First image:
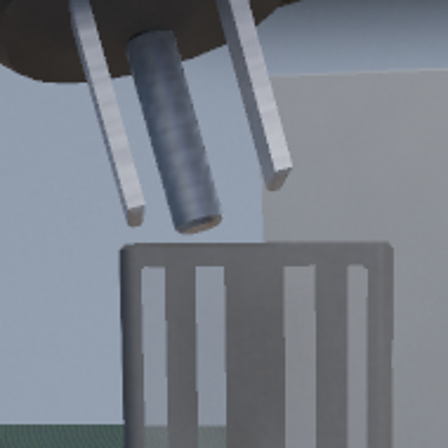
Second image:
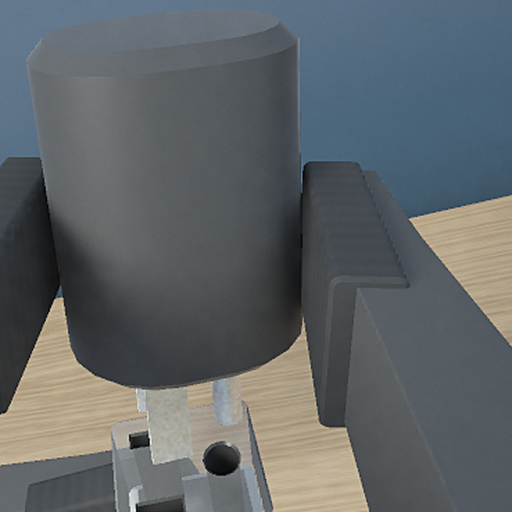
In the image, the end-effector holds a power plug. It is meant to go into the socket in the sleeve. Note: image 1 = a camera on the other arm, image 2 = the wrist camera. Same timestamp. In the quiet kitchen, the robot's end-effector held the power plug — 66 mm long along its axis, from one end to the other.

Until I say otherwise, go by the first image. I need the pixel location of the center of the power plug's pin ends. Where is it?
[205, 214]
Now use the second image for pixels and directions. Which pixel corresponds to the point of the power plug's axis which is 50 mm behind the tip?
[169, 140]
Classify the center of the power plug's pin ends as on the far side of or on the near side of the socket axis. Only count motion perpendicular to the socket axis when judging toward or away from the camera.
Far side
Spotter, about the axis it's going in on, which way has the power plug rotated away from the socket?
Counterclockwise
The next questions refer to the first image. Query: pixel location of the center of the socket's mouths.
[254, 255]
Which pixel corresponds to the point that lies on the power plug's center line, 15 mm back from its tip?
[159, 47]
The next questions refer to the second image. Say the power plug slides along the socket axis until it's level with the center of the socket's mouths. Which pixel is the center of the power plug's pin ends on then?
[196, 439]
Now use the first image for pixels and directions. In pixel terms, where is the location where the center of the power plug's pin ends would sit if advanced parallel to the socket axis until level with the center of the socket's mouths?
[205, 258]
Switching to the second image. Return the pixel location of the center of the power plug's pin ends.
[194, 425]
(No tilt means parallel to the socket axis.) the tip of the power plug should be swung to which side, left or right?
right
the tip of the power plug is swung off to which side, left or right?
left
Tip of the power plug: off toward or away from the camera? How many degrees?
Toward, 15°
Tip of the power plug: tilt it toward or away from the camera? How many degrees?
Away, 15°
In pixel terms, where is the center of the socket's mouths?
[186, 465]
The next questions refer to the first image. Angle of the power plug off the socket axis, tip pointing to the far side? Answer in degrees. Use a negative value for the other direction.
-4
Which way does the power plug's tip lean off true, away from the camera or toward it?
Toward
